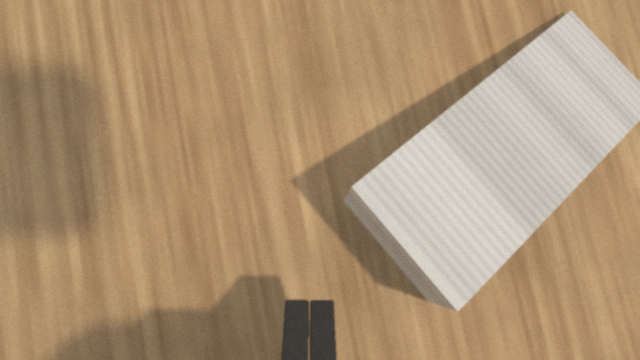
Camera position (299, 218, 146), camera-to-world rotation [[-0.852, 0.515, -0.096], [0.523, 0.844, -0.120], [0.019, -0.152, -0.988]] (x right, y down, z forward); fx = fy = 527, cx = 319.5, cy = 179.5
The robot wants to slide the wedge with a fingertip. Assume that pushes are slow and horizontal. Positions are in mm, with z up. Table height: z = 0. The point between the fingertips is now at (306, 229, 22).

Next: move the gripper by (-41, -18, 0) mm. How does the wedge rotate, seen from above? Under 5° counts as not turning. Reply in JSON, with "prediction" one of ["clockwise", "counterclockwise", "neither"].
{"prediction": "clockwise"}

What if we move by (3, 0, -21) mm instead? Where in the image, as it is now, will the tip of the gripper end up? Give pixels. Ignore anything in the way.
(300, 319)

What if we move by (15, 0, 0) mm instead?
(251, 358)
